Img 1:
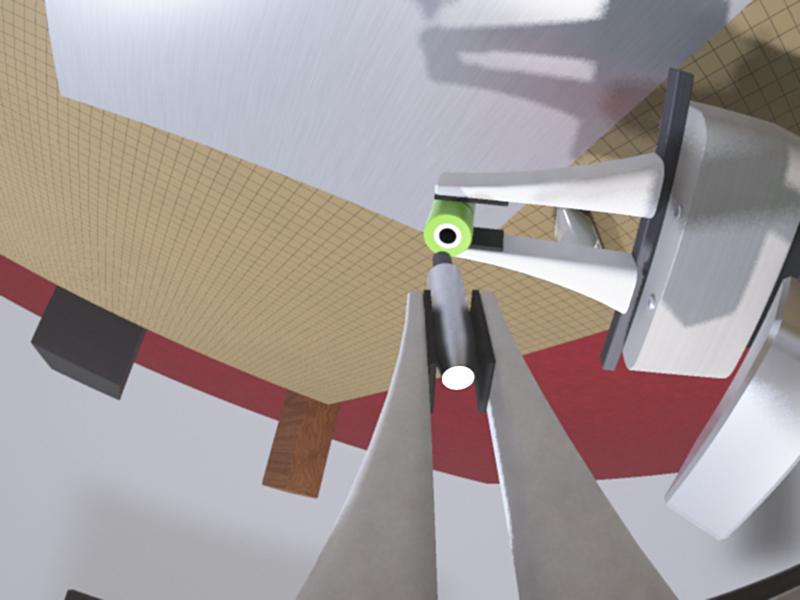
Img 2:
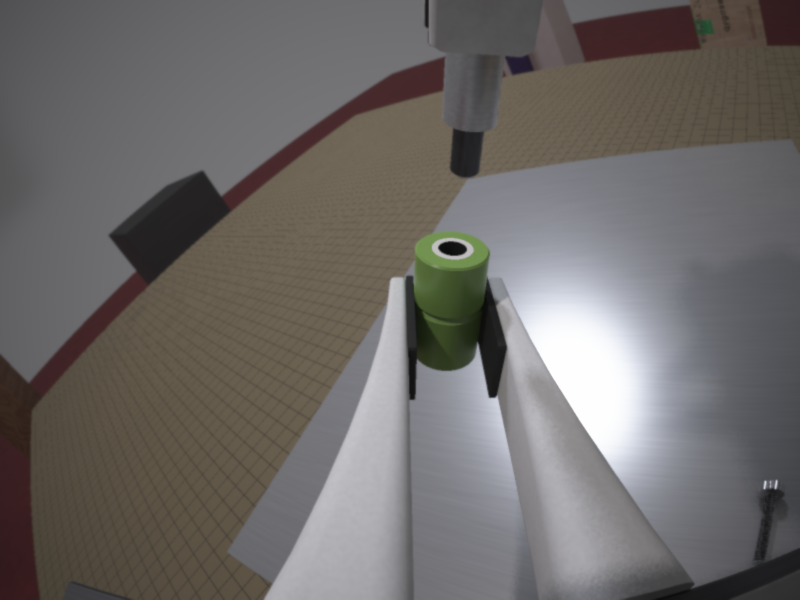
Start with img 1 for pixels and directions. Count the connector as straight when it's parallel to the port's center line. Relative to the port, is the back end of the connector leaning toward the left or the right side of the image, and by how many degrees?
Toward the right side, 11 degrees
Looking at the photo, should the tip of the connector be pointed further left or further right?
It should be pointed further right.
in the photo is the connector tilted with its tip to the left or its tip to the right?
left
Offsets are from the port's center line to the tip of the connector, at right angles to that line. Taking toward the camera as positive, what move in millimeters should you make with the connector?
-1.2 mm
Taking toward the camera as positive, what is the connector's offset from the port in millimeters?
1.2 mm
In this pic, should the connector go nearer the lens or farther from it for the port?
Farther
